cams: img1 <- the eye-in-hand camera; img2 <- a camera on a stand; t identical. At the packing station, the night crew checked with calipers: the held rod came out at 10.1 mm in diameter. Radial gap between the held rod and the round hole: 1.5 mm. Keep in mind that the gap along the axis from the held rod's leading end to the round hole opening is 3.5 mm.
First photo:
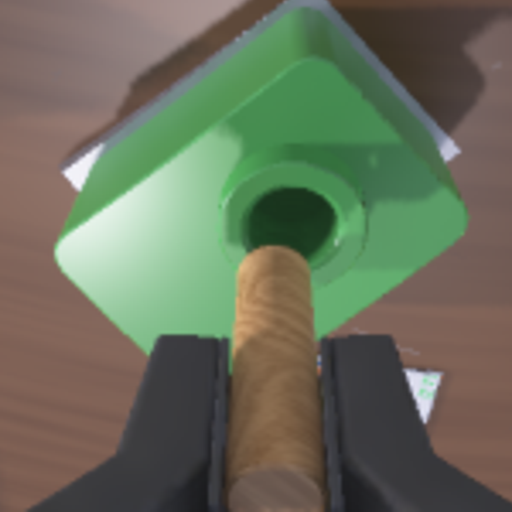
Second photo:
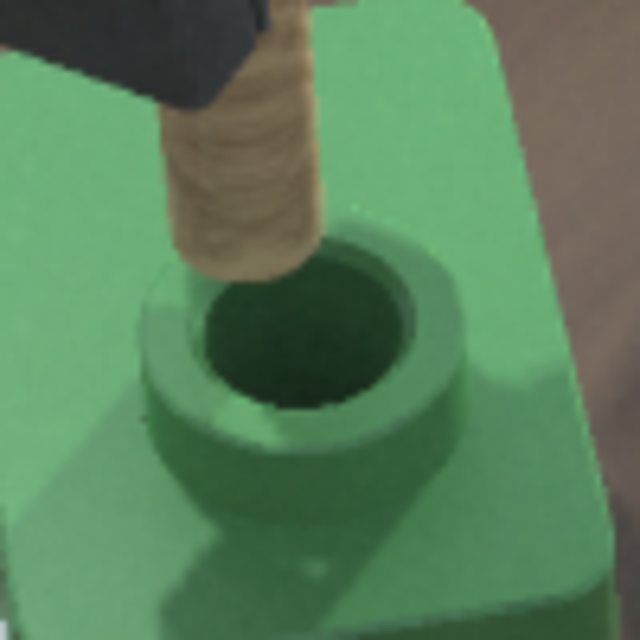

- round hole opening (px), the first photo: [293, 230]
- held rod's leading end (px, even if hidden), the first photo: [274, 274]
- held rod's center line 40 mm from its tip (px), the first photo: [274, 446]
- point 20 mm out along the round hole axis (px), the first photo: [297, 297]
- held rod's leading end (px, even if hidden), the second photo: [247, 230]
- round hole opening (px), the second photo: [301, 323]
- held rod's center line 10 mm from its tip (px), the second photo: [238, 126]
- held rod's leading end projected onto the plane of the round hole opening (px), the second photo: [249, 264]
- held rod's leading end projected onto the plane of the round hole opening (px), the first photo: [274, 263]

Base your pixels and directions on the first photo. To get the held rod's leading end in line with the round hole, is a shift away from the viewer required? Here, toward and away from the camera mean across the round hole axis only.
no

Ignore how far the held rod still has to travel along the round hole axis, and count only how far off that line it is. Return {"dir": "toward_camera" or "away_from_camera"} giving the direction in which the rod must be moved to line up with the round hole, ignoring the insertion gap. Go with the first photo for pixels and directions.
{"dir": "toward_camera"}

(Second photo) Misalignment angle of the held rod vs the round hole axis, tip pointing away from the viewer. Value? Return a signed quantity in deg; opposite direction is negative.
-1
